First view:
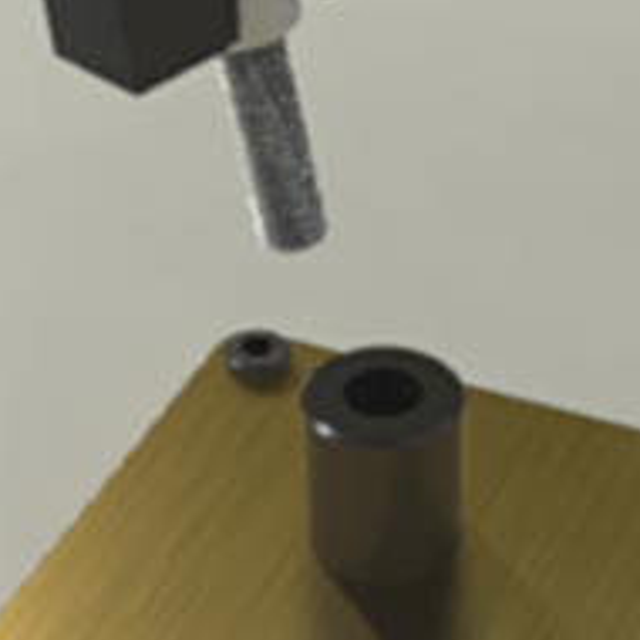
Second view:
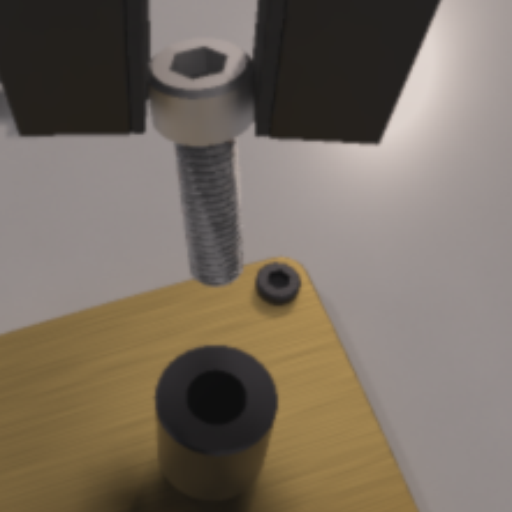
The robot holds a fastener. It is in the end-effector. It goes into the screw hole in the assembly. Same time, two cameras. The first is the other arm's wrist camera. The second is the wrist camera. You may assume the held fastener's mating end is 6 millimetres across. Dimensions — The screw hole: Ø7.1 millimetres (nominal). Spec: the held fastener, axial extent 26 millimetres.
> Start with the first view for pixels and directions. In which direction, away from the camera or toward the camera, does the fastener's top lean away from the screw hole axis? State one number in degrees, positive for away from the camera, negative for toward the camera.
+1

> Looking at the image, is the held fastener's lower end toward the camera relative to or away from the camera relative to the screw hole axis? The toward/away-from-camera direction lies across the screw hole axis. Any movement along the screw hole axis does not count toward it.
Away

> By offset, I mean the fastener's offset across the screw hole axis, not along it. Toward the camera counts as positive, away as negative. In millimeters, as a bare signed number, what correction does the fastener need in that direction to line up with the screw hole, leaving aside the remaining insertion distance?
6.4

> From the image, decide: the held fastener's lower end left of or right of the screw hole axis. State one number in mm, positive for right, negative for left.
-7.2

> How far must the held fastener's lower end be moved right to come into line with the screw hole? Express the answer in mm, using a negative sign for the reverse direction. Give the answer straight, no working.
+7.2

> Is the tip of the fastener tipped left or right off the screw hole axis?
Right

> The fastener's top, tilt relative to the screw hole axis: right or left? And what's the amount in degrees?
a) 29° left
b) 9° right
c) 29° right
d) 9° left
d
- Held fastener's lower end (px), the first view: (295, 236)
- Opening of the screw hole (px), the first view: (383, 392)
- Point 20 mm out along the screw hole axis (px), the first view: (381, 197)
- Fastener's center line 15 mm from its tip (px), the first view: (259, 84)
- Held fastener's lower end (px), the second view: (216, 267)
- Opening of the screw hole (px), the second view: (216, 397)
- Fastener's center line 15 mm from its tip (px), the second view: (207, 162)
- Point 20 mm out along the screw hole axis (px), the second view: (225, 303)
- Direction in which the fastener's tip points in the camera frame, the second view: [0.07, 0.51, 0.86]
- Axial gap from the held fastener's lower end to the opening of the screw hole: 12.0 mm
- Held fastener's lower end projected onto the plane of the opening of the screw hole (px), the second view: (212, 324)
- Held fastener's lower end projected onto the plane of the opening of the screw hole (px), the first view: (299, 349)

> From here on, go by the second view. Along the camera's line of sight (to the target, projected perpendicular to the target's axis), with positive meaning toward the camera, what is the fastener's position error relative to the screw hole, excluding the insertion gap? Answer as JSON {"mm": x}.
{"mm": -9.6}

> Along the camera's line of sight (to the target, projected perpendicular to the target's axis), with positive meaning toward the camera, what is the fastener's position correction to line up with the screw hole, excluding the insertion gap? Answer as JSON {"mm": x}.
{"mm": 9.6}

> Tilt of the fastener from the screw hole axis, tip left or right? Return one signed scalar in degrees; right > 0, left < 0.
+6
